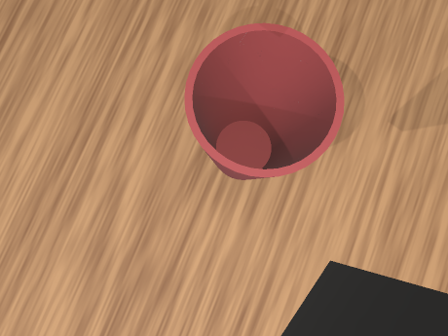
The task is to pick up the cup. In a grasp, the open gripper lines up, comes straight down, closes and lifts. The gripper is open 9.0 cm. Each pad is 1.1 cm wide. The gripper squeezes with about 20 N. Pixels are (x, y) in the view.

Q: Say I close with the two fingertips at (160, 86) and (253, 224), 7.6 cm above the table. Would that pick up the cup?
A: No
